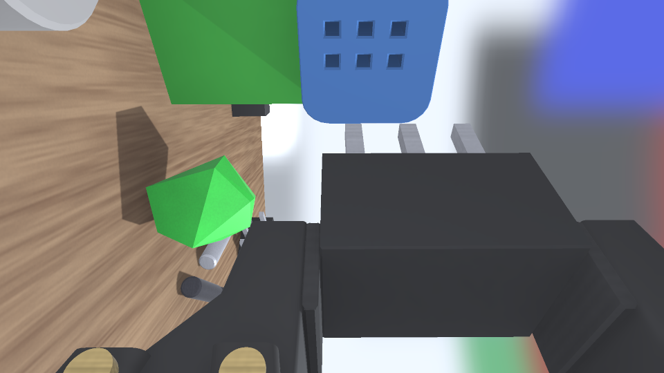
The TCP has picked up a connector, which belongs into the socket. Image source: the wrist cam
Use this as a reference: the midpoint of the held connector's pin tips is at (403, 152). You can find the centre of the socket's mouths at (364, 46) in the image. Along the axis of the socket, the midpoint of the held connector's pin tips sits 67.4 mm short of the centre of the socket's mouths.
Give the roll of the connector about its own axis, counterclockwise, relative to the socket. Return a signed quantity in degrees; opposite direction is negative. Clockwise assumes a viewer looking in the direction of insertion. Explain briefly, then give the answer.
Across its leading end, its midline runs from (344, 152) to (462, 152)
Matched to the socket, that would run from (344, 152) to (462, 152)
So it's rolled about 0°
Answer: 0
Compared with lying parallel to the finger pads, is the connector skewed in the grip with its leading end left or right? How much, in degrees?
0°
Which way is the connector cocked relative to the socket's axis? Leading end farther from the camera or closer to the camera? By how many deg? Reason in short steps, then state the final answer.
If it were straight, the connector would be seen about 38° from end-on
It's seen about 38° from end-on
Its rear end leans 38 - 38 = 0°
Answer: 0°
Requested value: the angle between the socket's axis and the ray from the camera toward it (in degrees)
21°
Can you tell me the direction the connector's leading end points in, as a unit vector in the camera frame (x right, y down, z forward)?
[-0.01, -0.65, 0.76]
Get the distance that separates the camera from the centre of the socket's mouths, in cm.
14.9 cm
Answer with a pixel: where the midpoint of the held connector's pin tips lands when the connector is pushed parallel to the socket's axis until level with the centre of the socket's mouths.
(376, 44)
